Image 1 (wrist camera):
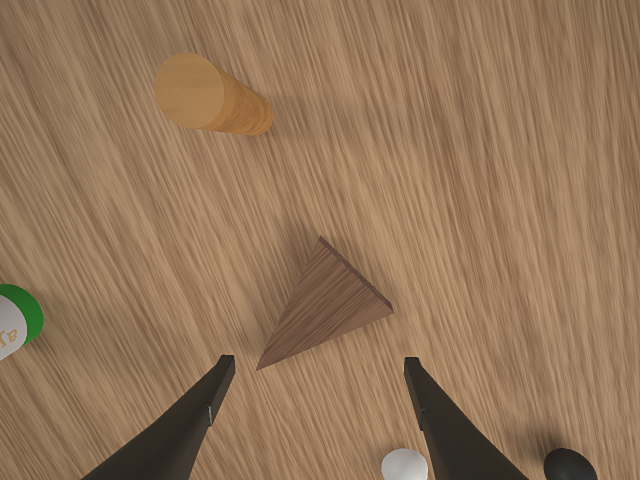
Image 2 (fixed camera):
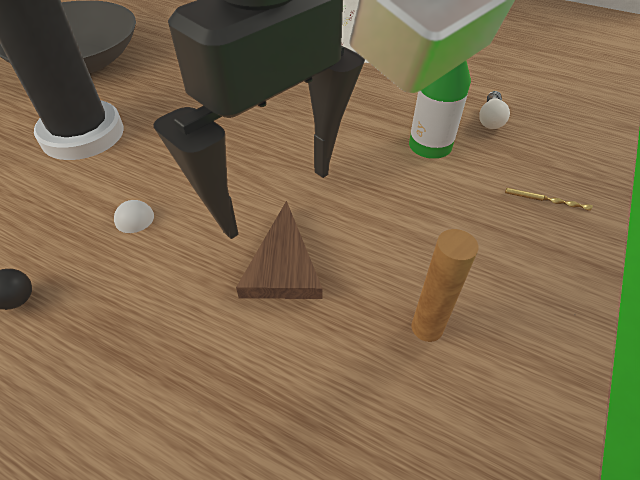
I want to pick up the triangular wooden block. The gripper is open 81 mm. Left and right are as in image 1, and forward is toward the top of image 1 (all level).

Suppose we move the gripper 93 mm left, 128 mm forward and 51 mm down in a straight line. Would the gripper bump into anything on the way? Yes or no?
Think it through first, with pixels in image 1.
Path of the gripper's tip: [318, 364] to [149, 96]
Height above the table: 85 mm to 35 mm
After 136 mm, a finger hits the cylinder at [220, 110].
Answer: Yes
